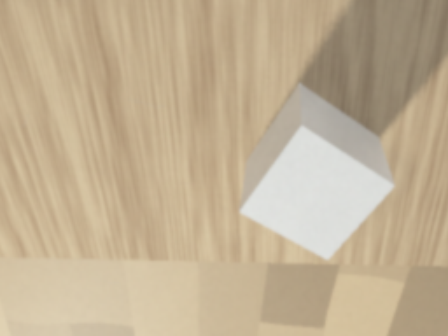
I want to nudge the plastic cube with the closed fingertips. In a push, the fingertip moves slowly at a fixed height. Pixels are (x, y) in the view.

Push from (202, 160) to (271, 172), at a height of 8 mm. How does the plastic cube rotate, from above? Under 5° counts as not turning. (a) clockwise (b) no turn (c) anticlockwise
c
